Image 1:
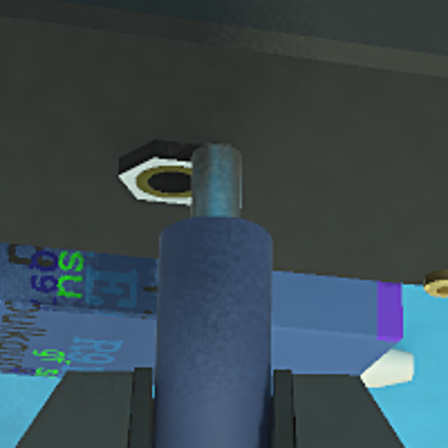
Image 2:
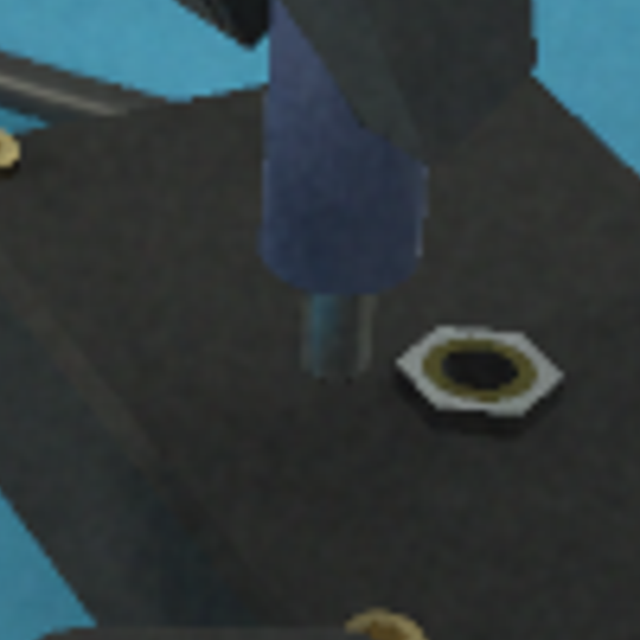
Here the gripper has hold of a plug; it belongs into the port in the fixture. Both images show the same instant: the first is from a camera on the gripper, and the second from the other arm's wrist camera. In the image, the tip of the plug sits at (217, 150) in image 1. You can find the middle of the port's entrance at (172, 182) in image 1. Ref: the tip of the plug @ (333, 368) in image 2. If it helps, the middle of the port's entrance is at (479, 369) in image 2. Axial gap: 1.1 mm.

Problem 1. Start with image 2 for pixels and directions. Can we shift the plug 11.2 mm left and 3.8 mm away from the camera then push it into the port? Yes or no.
No. That move goes the wrong way. Move the plug 11.2 mm right and 3.8 mm away from the camera. Then slide it straight in.
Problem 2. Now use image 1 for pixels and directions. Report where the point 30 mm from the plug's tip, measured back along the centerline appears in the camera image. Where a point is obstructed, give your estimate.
(212, 408)
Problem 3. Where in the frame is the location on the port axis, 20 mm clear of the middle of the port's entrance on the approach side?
(168, 342)
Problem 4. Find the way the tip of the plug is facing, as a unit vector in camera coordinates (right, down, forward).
[0.02, -0.96, 0.29]
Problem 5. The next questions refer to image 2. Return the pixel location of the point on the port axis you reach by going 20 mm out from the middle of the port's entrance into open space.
(506, 150)
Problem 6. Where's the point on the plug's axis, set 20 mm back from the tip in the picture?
(346, 150)
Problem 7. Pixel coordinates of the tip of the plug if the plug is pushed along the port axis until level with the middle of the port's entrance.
(331, 380)
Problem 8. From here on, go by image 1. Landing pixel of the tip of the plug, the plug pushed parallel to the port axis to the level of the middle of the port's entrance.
(217, 140)
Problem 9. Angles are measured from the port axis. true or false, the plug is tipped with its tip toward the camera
false
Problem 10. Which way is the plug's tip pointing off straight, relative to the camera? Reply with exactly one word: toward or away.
away
